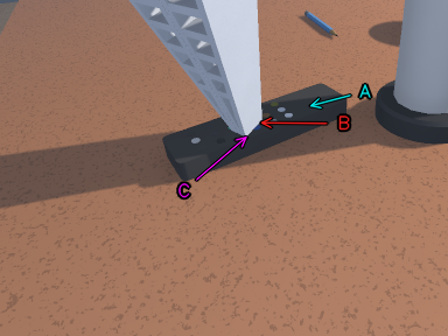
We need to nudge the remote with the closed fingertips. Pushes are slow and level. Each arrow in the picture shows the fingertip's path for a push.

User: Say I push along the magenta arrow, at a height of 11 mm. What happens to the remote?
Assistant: It slides, and turns clockwise by about 10° (seen from above).
